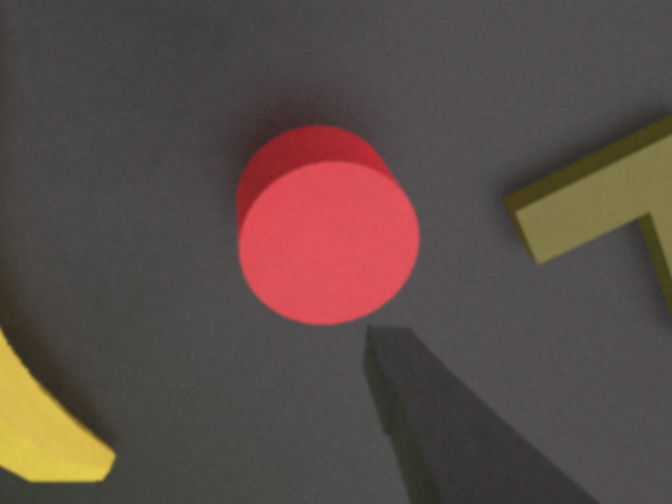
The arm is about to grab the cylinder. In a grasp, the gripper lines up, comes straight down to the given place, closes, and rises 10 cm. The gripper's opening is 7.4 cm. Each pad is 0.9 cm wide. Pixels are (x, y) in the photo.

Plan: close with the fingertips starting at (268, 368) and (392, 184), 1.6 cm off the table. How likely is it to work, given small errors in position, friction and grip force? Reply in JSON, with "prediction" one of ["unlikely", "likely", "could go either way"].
{"prediction": "unlikely"}
